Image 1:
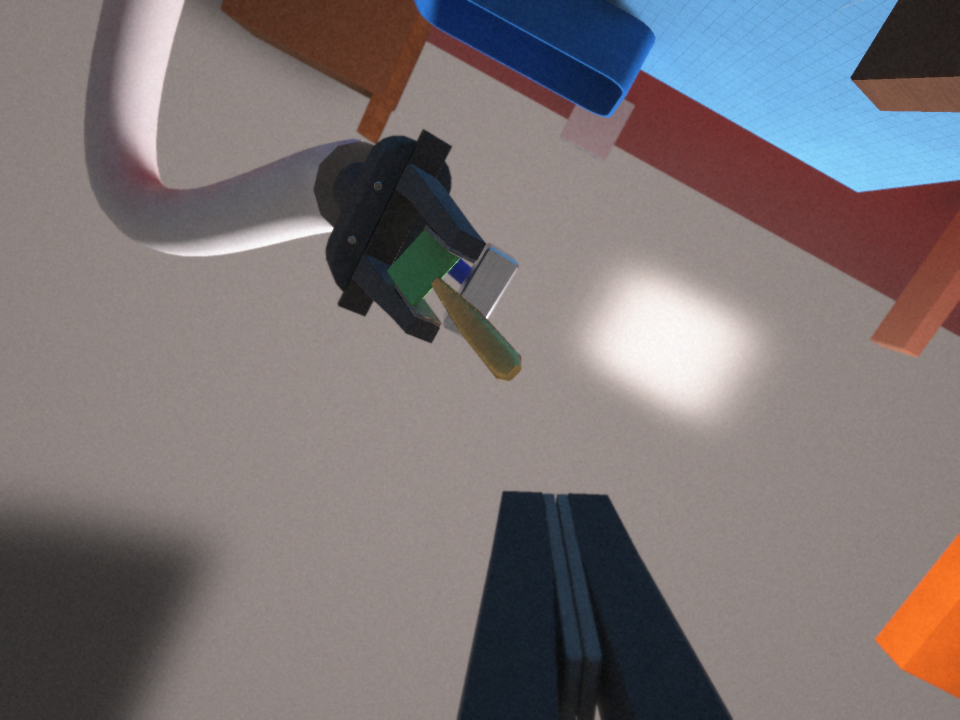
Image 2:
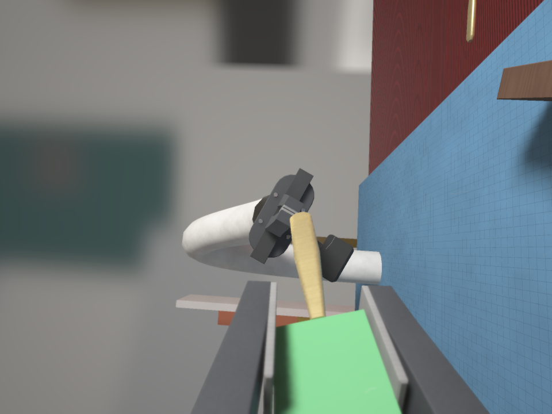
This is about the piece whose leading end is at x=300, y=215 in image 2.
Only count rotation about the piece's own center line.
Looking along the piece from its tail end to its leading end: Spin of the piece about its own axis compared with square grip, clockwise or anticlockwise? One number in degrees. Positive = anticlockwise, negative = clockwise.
+16
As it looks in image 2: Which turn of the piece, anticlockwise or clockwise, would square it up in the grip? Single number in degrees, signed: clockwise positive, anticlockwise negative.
+16
